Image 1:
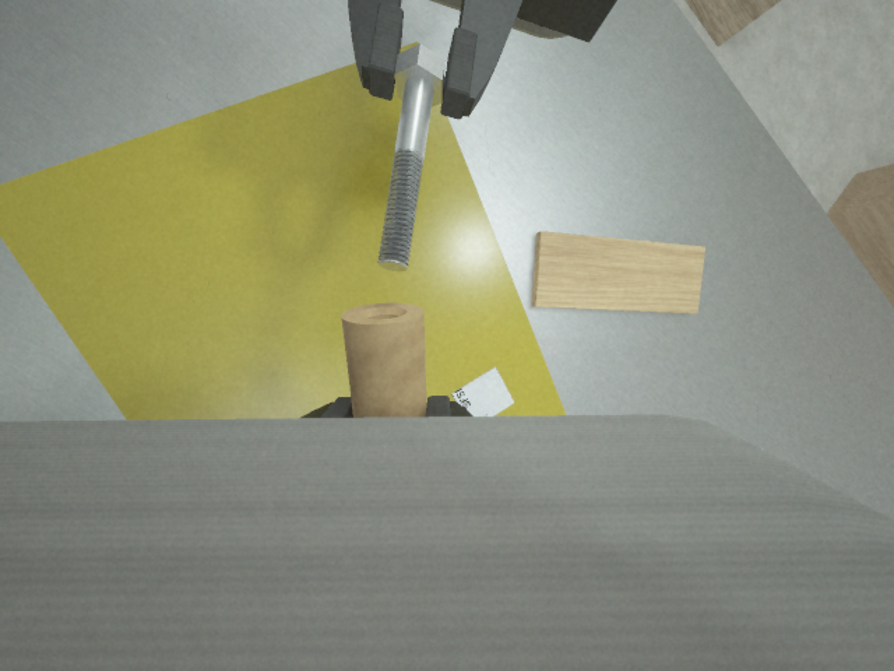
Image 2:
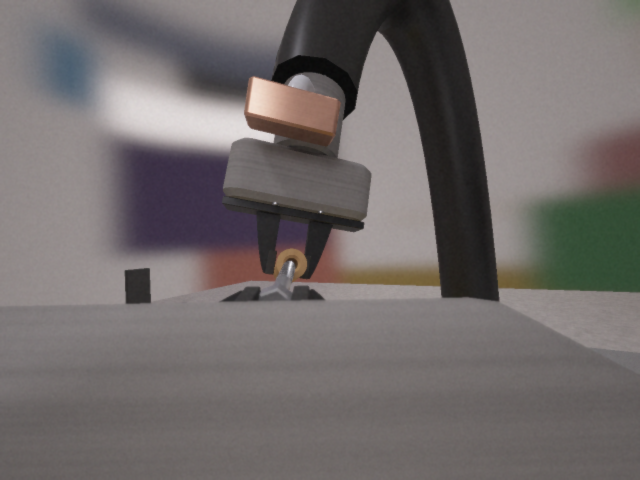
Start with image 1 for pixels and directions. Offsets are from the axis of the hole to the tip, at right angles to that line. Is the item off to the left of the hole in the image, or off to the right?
It's off to the right.
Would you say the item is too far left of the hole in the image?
No
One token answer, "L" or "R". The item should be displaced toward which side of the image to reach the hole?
L
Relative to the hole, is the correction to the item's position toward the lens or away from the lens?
Toward the lens
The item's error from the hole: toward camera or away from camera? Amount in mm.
Away from camera, 4 mm.
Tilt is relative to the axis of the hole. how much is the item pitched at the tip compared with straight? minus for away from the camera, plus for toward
+24.3°
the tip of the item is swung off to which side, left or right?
left
